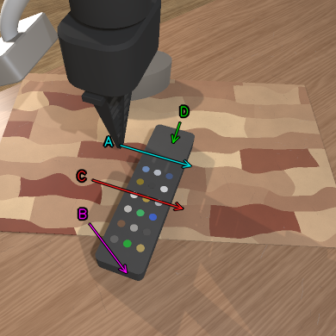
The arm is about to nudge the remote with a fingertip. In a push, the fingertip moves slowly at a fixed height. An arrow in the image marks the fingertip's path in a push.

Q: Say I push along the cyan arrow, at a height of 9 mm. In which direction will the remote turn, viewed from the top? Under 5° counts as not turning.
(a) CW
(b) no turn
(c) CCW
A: a
